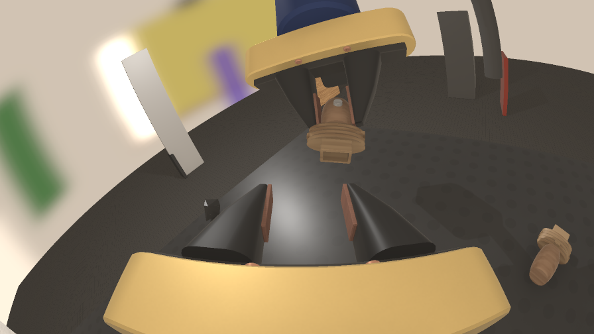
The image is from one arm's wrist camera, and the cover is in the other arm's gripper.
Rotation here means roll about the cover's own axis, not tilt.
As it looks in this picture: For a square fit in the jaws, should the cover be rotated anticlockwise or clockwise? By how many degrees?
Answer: Anticlockwise, 18°
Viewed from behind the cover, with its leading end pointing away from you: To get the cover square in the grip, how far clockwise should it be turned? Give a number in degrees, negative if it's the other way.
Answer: 18
